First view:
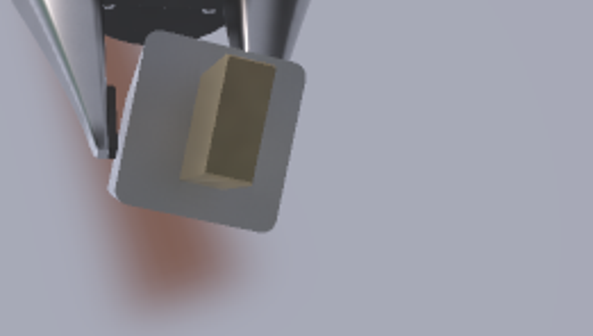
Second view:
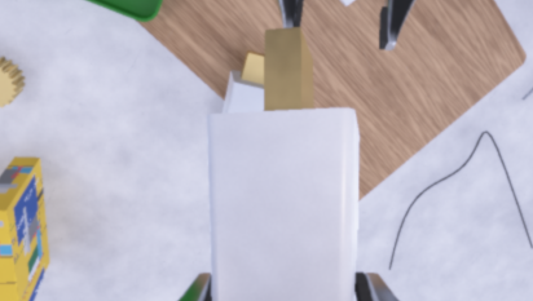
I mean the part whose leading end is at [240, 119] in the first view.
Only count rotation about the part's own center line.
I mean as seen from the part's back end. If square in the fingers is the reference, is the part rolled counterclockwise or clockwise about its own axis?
Counterclockwise
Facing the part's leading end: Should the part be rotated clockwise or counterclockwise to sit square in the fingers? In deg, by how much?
Counterclockwise, 11 degrees
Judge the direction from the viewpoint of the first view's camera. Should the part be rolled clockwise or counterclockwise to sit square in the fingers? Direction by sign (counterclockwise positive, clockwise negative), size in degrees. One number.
11
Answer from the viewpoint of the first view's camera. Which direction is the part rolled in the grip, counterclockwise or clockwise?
Clockwise
